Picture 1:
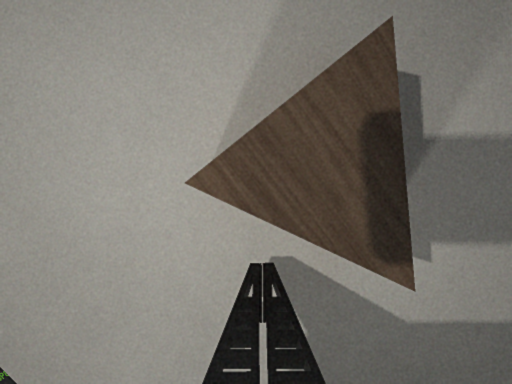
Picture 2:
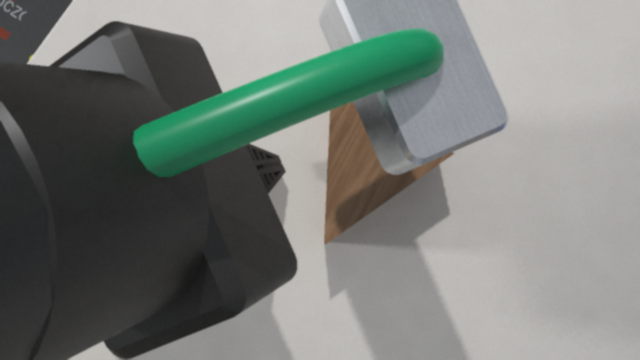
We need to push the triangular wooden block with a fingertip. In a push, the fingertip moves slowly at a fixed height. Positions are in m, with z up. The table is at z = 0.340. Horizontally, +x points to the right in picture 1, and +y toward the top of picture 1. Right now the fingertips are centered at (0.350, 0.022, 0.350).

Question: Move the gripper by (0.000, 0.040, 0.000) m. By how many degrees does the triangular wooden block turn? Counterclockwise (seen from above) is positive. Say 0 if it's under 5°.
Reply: -25
